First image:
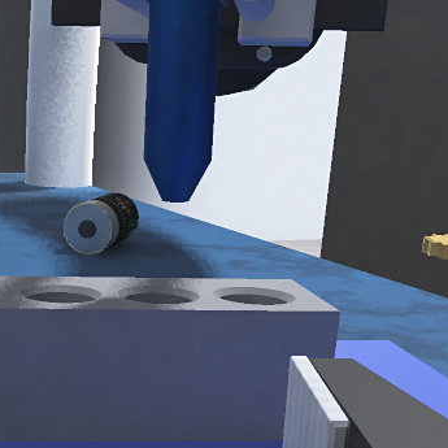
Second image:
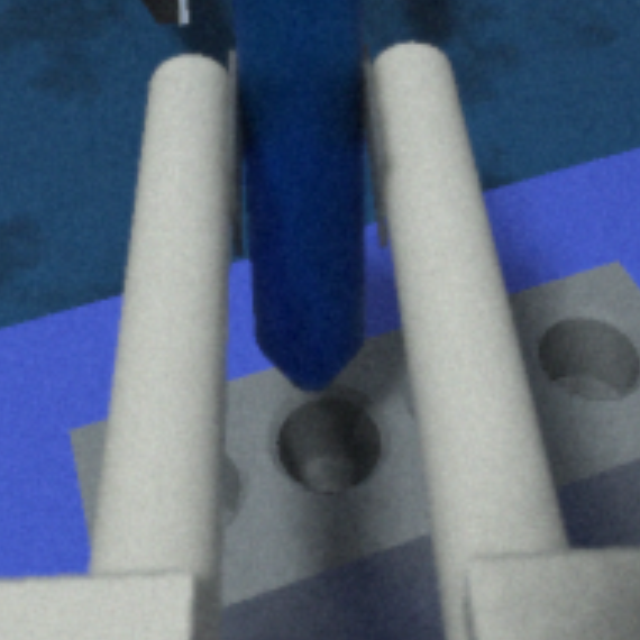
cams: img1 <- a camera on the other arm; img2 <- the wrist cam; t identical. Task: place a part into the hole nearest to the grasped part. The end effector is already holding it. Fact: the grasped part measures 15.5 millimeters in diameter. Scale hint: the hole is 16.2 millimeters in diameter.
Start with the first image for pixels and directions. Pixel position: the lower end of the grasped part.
(175, 200)
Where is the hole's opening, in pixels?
(158, 294)
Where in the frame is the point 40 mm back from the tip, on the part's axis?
(184, 14)
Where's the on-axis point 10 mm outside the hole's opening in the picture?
(161, 251)
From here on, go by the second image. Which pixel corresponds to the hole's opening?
(328, 436)
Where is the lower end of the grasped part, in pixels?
(311, 374)
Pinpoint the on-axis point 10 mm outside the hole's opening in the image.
(326, 391)
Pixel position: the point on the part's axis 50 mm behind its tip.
(301, 92)
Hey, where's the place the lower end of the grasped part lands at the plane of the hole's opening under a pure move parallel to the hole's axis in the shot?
(317, 472)
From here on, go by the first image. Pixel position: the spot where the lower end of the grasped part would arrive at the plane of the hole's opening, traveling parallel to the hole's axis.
(169, 290)
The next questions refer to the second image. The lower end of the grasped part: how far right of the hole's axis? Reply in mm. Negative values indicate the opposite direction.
-1.9
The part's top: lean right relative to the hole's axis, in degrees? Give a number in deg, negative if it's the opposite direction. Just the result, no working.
+1
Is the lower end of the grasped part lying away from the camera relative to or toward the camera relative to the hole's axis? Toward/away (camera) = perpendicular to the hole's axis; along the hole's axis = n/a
Toward
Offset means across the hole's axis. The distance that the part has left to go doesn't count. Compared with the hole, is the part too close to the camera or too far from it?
Too close
